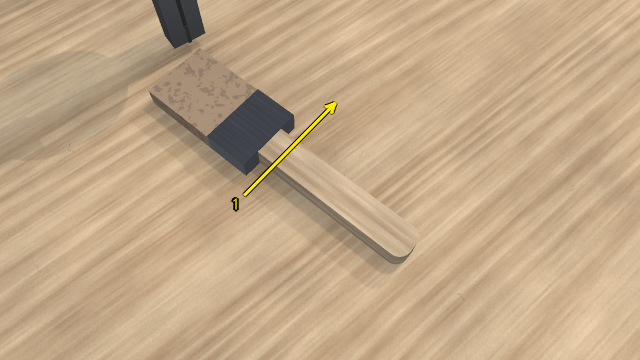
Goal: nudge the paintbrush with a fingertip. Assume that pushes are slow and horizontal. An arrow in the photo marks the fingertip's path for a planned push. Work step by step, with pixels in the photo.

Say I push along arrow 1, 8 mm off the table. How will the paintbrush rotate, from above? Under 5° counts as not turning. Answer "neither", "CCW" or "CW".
Center of mass: (267, 143)
Path: (244, 194) to (334, 103)
Looking along the push, its line passes 12 mm right of the center of mass.
Pushing on the right turns it counterclockwise.
Answer: CCW
